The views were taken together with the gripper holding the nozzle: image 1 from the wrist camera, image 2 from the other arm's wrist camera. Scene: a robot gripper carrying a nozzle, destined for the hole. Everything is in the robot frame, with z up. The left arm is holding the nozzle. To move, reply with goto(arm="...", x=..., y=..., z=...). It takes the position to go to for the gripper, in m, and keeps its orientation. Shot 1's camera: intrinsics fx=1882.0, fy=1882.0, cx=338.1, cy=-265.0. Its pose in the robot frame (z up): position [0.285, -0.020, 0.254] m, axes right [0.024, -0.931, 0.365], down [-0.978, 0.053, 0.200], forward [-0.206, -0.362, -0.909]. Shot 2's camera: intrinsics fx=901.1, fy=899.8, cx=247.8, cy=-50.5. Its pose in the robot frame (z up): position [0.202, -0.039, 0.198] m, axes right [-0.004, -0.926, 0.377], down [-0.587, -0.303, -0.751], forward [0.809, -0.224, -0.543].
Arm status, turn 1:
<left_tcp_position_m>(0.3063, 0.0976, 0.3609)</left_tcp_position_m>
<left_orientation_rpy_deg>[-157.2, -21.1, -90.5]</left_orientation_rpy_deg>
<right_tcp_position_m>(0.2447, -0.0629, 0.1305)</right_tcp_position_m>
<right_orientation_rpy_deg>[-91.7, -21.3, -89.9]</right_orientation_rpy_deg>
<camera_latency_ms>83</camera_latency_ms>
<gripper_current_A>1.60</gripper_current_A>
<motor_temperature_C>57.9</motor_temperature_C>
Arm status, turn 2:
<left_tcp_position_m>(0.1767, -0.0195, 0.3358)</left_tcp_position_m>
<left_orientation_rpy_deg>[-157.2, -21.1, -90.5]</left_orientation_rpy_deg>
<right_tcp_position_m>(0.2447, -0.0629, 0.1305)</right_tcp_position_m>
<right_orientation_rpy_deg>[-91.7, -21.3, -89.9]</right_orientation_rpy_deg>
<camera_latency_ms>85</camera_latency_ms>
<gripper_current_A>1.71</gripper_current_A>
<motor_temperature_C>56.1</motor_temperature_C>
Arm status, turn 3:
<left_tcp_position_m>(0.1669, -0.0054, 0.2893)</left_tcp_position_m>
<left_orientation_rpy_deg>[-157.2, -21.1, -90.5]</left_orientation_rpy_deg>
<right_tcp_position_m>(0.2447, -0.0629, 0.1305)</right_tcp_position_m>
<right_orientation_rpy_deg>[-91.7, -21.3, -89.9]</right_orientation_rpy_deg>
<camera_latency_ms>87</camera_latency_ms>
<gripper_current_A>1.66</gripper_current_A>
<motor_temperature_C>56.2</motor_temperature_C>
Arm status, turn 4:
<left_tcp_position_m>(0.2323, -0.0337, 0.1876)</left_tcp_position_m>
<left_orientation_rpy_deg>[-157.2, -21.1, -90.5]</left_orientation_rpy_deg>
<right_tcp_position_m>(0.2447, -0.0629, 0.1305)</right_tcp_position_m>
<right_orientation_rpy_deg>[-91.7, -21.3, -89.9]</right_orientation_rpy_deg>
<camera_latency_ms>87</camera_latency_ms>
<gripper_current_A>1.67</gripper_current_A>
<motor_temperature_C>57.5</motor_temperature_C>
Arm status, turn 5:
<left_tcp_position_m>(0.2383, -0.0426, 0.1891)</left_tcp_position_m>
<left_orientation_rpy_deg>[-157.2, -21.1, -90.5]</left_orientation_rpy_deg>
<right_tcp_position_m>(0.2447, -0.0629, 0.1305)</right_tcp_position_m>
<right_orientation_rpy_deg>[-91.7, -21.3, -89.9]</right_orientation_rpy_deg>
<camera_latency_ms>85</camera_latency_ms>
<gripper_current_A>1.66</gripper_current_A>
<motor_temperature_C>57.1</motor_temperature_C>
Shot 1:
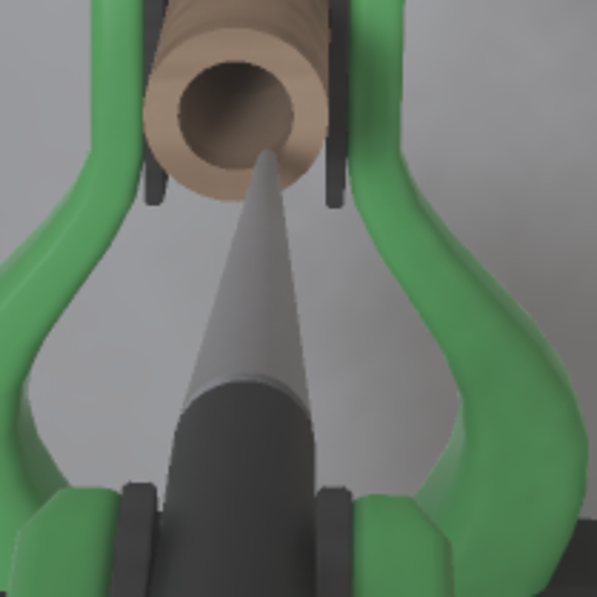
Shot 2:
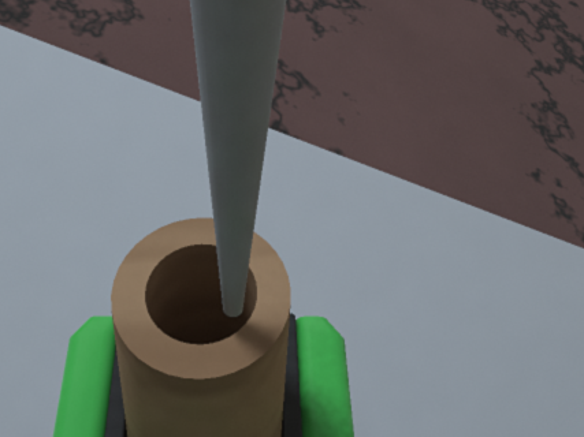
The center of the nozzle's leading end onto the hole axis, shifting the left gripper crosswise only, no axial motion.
goto(arm="left", x=0.2405, y=-0.0406, z=0.1883)
